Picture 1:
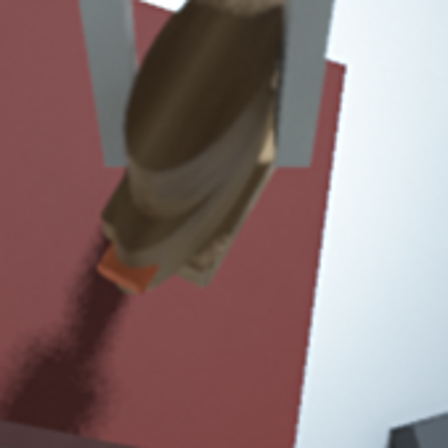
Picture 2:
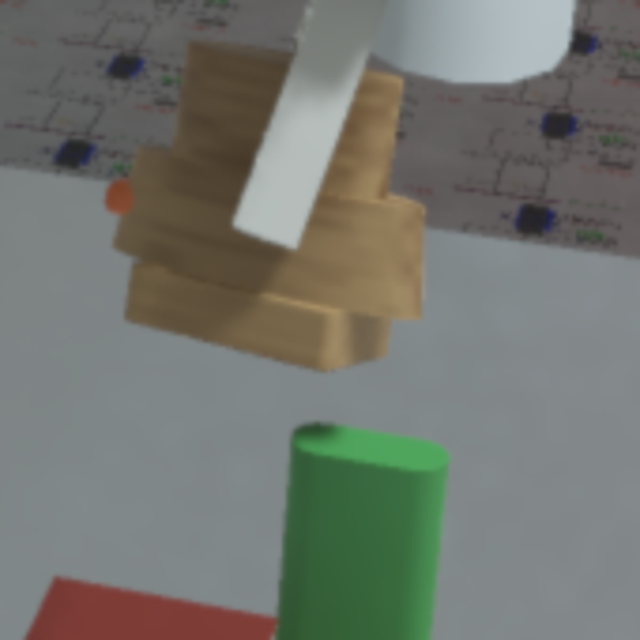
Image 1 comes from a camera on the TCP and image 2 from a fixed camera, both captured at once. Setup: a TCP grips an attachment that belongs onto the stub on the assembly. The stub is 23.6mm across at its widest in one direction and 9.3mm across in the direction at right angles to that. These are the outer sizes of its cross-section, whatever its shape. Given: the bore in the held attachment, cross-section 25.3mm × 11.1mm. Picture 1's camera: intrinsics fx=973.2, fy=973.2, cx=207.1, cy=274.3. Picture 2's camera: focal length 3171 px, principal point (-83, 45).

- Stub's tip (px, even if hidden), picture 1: (220, 115)
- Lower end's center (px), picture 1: (202, 180)
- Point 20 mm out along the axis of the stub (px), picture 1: (256, 74)
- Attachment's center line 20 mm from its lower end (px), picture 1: (204, 132)
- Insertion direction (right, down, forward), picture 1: [-0.31, 0.21, 0.93]
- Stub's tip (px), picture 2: (369, 446)
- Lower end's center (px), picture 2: (254, 338)
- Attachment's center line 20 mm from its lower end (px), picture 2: (272, 207)
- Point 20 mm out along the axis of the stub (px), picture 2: (380, 327)
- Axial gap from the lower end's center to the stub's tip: 12.3 mm
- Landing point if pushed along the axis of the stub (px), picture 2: (249, 410)
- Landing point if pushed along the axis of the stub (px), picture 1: (182, 200)

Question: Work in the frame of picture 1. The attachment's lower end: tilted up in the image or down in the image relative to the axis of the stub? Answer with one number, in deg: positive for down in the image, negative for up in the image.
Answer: 4

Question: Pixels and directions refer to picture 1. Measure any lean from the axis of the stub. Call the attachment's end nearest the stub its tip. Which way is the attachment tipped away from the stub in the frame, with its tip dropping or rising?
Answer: dropping

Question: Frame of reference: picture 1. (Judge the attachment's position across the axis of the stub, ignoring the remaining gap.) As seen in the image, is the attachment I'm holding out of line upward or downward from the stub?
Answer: downward

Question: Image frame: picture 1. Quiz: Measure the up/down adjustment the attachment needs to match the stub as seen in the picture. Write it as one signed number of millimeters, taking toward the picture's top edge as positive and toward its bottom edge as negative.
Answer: +18.1 mm

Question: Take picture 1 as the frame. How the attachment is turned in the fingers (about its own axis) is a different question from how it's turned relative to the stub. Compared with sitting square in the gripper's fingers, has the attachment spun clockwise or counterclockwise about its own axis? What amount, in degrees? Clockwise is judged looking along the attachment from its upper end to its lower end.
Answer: 29° clockwise

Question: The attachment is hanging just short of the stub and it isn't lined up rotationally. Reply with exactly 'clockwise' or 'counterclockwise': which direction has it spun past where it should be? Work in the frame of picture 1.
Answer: clockwise

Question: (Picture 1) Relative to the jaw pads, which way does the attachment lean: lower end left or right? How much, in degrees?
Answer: 1° left

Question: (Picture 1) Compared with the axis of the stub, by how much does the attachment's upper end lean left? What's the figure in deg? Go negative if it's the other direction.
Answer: 17

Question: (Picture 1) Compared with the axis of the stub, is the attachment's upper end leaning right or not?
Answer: No

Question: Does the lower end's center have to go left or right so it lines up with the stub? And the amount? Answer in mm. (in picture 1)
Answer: 7.6 mm right

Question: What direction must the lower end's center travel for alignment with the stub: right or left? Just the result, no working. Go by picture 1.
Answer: Right

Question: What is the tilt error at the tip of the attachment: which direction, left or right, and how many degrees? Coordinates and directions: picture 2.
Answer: Left, 3°

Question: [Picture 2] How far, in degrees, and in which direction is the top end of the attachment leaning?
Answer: 3° to the right

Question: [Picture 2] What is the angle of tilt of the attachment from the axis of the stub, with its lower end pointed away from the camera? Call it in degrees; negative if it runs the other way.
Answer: -17

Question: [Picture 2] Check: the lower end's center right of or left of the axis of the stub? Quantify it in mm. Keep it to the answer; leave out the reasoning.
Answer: 18.2 mm left

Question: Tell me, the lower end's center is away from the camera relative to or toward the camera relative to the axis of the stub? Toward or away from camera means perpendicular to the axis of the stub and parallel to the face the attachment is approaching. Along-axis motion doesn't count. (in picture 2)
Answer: Away

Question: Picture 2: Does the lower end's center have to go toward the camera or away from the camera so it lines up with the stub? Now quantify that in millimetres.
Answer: 7.2 mm toward
